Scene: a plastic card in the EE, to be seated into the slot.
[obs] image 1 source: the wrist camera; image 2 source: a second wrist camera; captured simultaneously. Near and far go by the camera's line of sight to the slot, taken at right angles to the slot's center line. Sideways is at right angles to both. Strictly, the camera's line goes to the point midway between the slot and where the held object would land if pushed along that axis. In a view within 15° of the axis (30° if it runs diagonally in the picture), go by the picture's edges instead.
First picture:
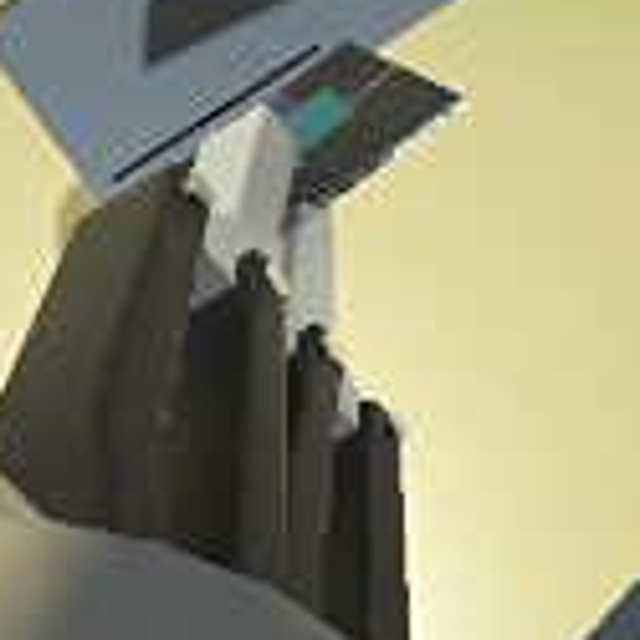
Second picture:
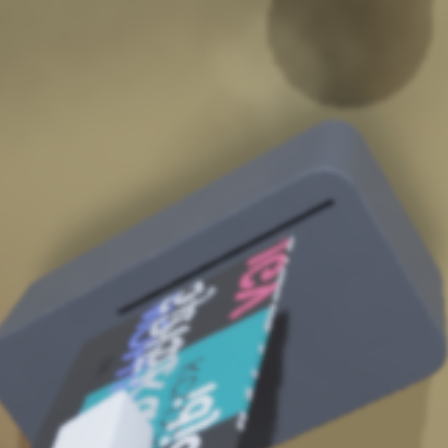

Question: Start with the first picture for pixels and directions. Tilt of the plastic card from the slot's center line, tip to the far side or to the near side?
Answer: Far side
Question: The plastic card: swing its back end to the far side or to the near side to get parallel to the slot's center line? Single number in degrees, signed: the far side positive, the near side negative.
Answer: 8
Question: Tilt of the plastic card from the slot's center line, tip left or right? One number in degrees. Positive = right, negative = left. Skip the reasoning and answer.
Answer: -3
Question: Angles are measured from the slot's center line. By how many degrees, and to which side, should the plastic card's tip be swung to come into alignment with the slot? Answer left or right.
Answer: 3 degrees, right
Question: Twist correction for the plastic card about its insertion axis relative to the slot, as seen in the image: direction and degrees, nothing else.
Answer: clockwise 2°
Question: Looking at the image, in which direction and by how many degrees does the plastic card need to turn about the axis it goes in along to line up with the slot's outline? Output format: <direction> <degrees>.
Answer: clockwise 2
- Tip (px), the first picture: (245, 117)
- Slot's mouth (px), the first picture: (214, 114)
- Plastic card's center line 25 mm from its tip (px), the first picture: (259, 138)
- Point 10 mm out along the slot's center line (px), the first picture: (215, 128)
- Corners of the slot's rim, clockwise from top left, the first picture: (113, 176), (313, 46), (317, 52), (117, 181)
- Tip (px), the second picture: (183, 292)
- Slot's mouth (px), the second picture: (221, 259)
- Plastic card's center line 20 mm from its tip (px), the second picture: (160, 348)
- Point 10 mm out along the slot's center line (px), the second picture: (214, 278)
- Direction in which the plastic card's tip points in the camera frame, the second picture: [0.19, -0.53, 0.82]
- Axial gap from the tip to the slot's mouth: 11.9 mm
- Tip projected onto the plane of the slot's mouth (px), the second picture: (193, 270)
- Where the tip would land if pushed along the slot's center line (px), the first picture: (241, 101)
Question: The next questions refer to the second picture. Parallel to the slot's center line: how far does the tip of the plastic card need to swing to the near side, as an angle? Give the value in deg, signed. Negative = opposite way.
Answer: -9
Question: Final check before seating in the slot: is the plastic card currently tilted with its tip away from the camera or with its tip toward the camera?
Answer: It is tilted with its tip 9° toward the camera.
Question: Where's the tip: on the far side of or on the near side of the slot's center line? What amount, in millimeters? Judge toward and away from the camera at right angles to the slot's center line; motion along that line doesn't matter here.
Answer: 4.8 mm to the far side
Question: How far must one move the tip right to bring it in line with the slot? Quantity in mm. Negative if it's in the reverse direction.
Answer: 4.8
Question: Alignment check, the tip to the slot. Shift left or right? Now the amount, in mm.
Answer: 4.8 mm right
